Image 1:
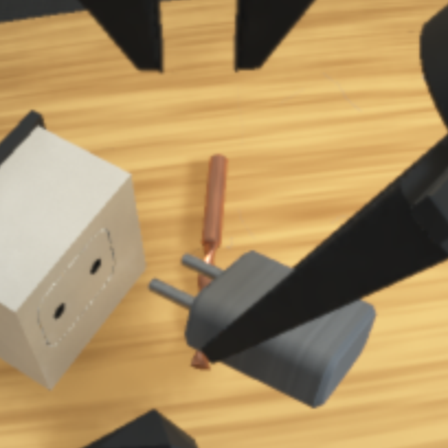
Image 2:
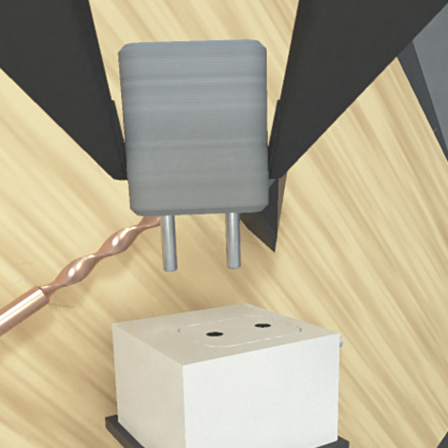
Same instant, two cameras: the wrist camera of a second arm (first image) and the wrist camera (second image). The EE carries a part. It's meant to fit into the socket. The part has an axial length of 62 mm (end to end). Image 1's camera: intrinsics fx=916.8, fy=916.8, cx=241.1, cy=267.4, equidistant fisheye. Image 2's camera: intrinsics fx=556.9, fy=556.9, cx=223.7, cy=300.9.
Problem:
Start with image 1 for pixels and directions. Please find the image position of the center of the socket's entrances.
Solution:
(77, 288)
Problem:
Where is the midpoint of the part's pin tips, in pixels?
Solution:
(167, 270)
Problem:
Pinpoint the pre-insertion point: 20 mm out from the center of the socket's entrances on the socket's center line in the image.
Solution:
(129, 319)
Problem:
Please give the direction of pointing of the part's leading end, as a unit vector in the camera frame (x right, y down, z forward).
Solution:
[-0.87, -0.40, 0.29]
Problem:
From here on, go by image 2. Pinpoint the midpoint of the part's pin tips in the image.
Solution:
(202, 269)
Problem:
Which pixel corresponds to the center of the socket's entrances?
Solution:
(239, 329)
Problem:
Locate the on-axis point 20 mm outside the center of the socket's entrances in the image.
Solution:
(238, 270)
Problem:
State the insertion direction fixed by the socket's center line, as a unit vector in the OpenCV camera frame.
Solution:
[0.02, 0.98, 0.21]
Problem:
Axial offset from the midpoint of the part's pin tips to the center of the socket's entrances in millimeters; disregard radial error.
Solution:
23 mm
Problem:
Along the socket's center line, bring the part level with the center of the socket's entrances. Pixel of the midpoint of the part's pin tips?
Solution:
(204, 343)
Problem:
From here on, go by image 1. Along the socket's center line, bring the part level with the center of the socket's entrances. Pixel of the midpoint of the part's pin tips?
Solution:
(107, 237)
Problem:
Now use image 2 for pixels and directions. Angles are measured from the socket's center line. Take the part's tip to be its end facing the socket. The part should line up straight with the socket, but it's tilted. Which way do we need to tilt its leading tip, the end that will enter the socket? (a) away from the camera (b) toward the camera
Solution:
b
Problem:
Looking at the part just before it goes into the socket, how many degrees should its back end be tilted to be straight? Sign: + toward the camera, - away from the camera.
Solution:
-3°
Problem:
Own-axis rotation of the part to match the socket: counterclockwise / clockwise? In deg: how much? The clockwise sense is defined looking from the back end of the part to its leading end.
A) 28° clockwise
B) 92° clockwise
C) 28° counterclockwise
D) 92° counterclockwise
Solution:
C
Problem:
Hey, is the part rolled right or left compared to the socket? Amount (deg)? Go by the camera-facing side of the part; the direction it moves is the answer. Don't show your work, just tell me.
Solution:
left, 28°
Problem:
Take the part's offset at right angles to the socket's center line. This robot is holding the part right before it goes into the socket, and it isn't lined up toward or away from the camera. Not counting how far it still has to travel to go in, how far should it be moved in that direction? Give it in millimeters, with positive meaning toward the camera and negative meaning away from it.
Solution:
-15 mm
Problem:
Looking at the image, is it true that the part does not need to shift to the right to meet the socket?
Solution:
No
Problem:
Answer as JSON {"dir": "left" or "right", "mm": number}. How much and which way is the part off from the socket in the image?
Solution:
{"dir": "left", "mm": 11}
